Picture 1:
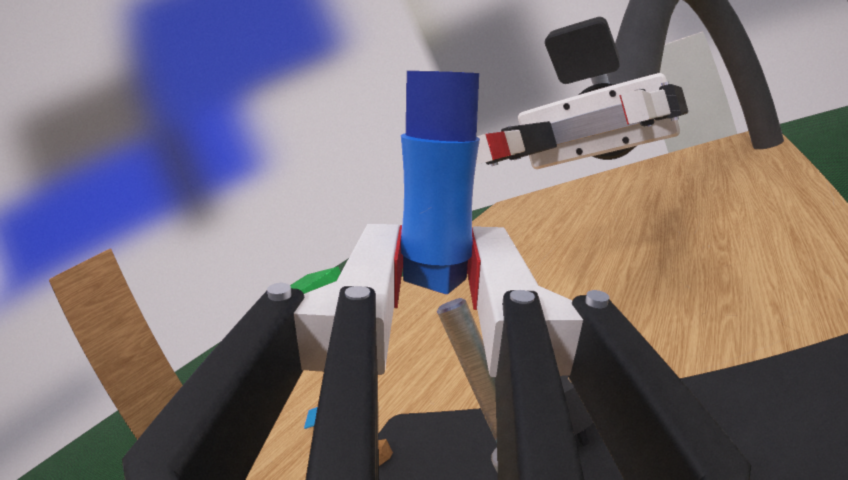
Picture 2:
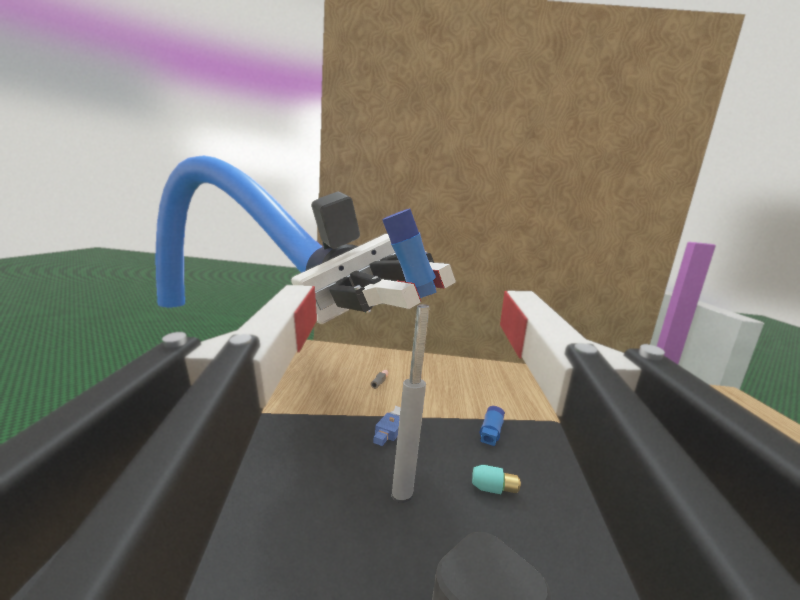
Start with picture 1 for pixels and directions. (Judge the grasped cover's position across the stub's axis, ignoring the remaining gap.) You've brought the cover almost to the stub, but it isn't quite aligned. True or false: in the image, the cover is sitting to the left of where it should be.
True

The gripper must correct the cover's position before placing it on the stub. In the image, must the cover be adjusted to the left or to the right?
To the right

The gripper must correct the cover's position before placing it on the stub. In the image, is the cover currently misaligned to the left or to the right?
To the left

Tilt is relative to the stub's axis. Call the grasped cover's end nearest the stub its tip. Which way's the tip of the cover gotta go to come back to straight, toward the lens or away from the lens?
Toward

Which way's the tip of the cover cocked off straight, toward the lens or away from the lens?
Away

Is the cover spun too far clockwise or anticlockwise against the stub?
clockwise

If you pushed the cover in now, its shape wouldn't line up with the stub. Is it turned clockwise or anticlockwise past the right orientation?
It's turned clockwise past it.

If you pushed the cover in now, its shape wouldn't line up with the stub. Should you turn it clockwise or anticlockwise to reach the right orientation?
Turn it anticlockwise.

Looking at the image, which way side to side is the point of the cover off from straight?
Left

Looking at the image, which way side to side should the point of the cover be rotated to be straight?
Right

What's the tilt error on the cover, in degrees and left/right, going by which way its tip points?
23° left

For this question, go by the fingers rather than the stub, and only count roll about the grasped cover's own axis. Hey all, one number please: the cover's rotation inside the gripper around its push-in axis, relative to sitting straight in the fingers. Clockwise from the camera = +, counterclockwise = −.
31°

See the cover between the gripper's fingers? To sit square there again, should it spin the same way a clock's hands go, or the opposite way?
It should spin the opposite way to a clock's hands, by 31°.
